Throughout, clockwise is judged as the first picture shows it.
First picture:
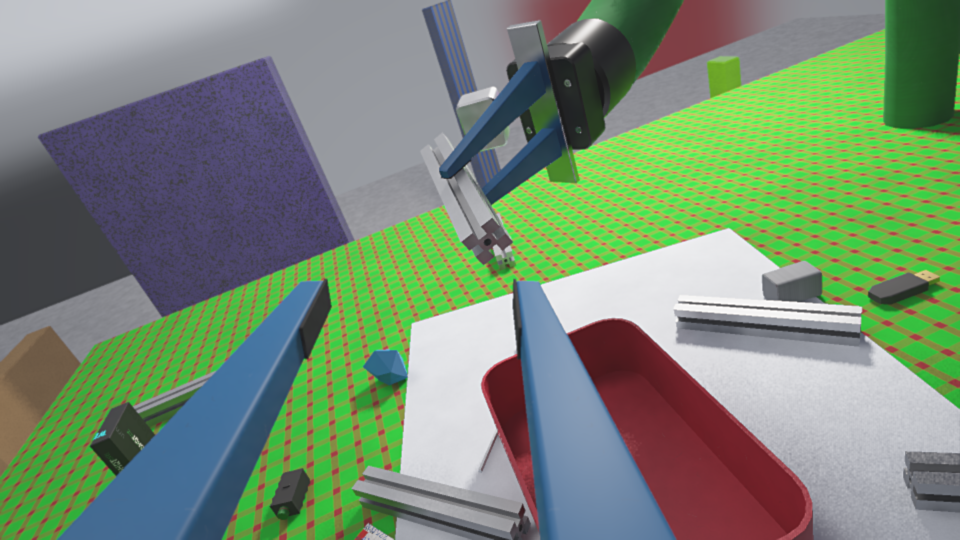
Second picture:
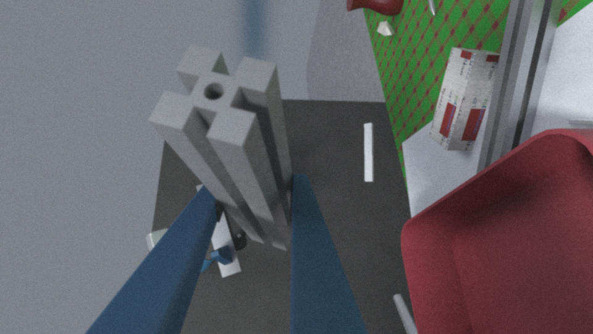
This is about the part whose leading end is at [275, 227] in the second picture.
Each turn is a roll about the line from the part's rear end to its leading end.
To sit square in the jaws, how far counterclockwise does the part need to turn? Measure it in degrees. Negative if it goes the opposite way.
-18
